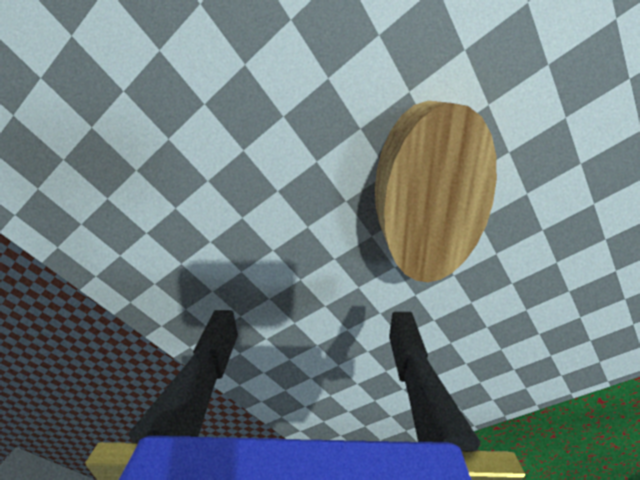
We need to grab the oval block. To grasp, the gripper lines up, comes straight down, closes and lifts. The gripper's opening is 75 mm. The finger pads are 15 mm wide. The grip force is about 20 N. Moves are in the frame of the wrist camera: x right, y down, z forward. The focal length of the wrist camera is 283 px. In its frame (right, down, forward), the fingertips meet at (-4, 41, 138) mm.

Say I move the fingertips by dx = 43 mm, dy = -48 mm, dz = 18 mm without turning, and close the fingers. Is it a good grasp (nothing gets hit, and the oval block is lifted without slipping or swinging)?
Yes.

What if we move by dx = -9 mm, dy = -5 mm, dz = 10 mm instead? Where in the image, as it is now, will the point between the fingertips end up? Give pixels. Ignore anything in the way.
(295, 309)

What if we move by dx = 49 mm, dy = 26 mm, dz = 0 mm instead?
(413, 377)
